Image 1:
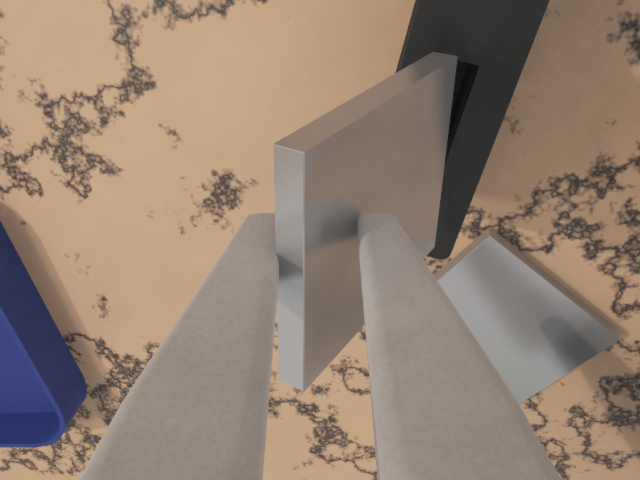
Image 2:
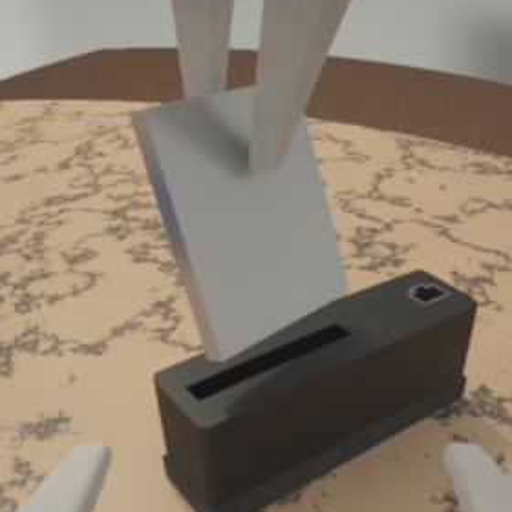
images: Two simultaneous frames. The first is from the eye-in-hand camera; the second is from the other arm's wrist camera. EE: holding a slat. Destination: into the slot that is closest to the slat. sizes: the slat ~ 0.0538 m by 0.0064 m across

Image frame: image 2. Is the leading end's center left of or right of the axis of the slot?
right
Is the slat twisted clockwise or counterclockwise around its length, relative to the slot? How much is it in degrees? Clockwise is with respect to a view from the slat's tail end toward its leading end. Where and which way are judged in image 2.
counterclockwise, 11°
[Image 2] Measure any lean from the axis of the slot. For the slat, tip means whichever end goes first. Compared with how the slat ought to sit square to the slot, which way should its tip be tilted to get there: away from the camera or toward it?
Away from the camera
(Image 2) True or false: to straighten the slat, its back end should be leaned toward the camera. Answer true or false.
true
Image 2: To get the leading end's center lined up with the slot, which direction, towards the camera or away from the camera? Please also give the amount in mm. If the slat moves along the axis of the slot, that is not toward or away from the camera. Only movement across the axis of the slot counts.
towards, 3.5 mm
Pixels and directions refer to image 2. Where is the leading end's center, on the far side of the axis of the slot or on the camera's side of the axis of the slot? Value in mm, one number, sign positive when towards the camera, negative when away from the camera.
-3.5
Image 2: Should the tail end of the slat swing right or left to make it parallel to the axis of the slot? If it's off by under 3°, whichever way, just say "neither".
right
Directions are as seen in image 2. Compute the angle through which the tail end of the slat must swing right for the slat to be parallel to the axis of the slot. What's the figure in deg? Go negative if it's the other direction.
14
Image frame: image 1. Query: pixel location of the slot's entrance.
(433, 156)
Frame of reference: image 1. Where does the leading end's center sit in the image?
(434, 156)
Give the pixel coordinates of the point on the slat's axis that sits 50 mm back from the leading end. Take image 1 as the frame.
(338, 239)
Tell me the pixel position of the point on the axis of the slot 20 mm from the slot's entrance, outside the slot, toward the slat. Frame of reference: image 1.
(430, 190)
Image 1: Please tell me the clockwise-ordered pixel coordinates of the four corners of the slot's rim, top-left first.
(449, 58), (479, 65), (418, 239), (394, 232)
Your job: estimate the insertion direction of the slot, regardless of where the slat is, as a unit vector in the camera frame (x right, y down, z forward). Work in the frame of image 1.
[0.17, -0.54, 0.82]
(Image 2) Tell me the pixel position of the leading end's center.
(284, 323)
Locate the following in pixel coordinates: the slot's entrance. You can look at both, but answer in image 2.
(272, 358)
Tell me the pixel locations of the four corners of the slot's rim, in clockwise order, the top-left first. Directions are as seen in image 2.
(184, 387), (336, 323), (352, 334), (198, 401)
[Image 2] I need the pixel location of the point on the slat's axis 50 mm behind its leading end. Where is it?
(236, 155)
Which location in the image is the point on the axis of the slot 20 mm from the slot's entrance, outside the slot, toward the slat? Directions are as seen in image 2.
(271, 300)
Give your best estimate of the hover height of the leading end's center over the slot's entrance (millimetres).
10.2 mm
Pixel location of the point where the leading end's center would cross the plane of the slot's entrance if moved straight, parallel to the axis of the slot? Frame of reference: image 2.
(284, 351)
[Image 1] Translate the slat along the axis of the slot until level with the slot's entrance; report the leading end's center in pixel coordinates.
(435, 139)
